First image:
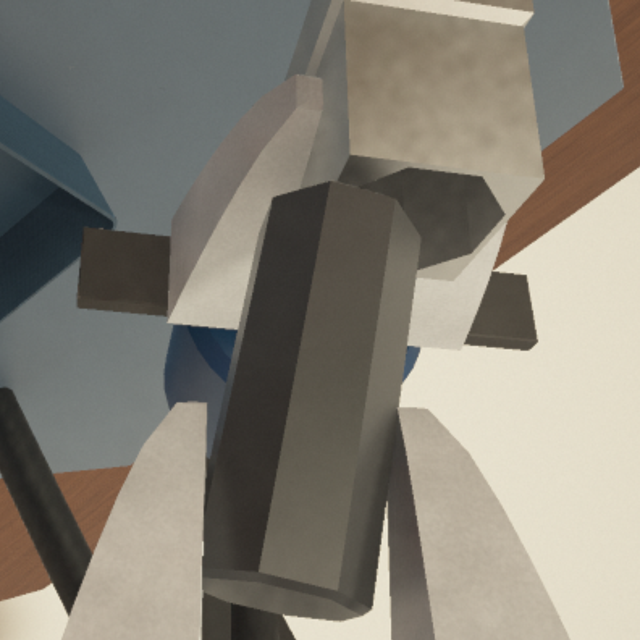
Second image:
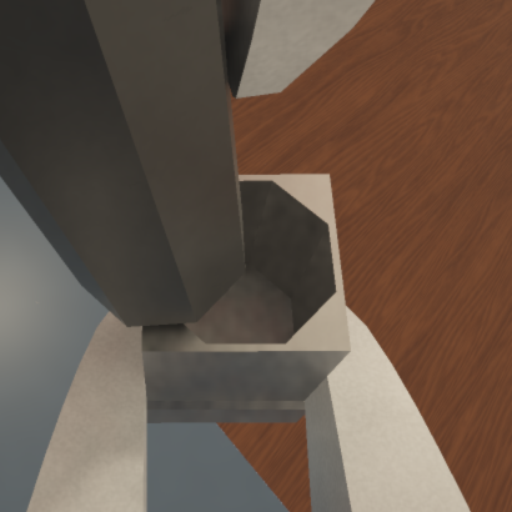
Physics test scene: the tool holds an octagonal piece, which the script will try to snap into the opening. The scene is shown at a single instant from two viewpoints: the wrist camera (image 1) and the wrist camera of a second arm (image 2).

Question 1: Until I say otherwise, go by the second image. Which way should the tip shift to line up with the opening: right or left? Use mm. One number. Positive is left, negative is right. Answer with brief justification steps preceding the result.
Tip at [162, 251], opening at [240, 258]
Gap along the axis ≈ 2.6 mm
Pushed straight in, it lands at [162, 258]
Its miss has a component of 77.6 px left
Scale that way ≈ 5.7 px/mm
Offset = 77.6 / 5.7 = 13.6 mm
Final answer: -13.6
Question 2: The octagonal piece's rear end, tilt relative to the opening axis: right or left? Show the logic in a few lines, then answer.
Tip at [162, 251]
30 mm back along its center line: [120, 141]
If it were straight, that would be at [162, 136]
The difference has a component of 41.4 px left
At about 7.96 px/mm, that's 41.4 / 7.96 = 5.2 mm
Its rear end leans asin(5.2 / 30) = 10° that way, so its tip points right
Final answer: Left
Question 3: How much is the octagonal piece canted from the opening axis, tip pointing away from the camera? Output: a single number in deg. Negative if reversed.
2
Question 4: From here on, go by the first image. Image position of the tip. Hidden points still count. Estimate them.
[338, 230]
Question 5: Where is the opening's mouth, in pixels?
[408, 226]
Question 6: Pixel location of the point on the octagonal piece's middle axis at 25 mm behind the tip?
[317, 348]
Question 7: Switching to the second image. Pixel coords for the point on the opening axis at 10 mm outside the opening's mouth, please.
[248, 228]
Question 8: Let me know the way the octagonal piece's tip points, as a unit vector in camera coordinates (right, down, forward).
[0.20, 0.33, 0.92]
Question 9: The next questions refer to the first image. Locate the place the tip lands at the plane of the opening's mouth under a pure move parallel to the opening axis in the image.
[338, 218]
